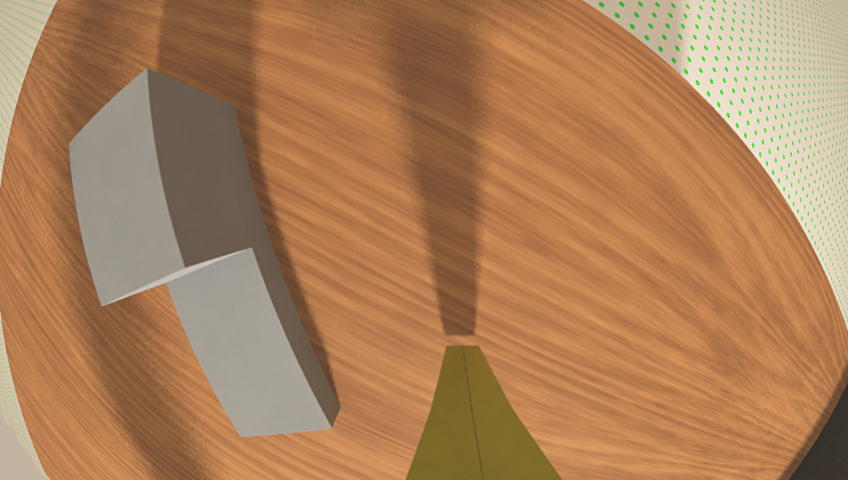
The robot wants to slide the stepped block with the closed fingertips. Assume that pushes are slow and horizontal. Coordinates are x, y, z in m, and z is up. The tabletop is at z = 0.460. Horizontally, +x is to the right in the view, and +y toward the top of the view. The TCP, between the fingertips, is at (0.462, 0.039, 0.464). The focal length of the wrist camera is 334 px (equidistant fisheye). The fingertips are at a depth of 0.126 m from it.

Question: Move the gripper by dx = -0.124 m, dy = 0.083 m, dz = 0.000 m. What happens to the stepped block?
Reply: It slides, and turns counterclockwise by about 30° (seen from above).
